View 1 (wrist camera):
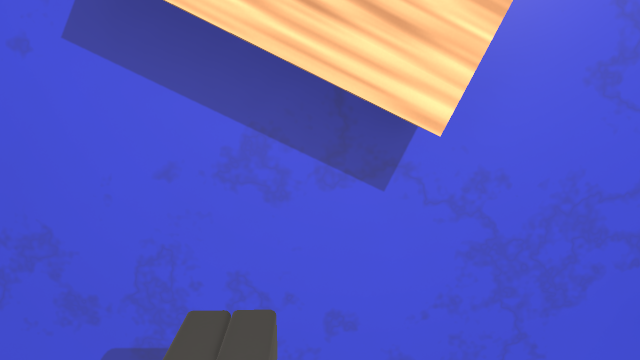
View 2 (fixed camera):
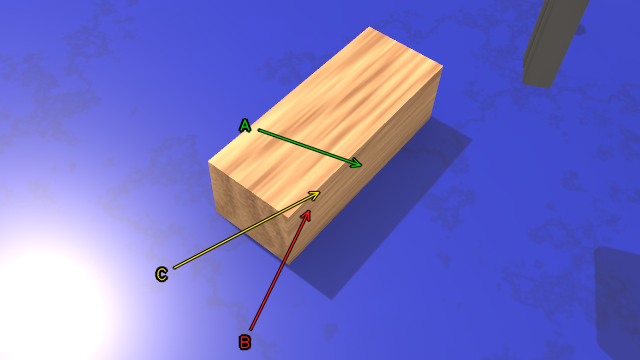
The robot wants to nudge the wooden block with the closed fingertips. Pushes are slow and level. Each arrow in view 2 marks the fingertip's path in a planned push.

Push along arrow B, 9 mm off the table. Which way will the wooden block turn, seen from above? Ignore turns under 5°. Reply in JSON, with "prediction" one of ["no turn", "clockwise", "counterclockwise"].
{"prediction": "no turn"}
